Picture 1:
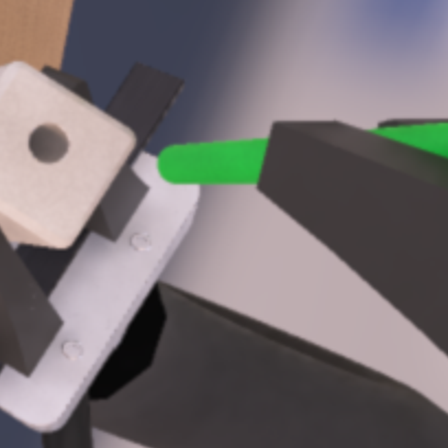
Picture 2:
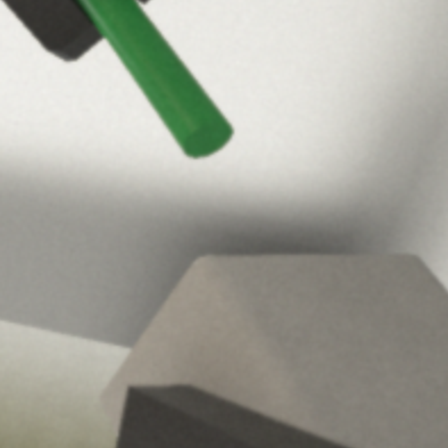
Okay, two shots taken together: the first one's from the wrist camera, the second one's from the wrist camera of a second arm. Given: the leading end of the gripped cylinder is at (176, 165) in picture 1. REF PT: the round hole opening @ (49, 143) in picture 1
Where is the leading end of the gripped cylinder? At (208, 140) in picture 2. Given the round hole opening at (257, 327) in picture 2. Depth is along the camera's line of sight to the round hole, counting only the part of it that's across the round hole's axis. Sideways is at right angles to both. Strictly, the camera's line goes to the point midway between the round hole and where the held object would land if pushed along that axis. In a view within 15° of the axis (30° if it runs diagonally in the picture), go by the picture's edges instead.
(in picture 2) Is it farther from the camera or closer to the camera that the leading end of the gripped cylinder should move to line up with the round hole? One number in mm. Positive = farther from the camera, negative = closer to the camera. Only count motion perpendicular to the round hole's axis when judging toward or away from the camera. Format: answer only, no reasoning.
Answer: 6
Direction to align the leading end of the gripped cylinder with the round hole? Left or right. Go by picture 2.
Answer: Left
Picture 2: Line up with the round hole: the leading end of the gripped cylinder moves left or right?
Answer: Left
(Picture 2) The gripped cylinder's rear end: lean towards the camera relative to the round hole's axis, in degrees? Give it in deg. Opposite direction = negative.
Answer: 0
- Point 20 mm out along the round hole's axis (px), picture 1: (108, 136)
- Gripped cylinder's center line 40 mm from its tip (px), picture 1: (409, 154)
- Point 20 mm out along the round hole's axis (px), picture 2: (185, 215)
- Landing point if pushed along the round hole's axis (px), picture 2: (305, 274)
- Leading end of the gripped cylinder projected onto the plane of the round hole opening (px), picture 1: (93, 168)
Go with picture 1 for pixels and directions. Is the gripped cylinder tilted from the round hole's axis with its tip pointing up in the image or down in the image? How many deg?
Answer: 0°
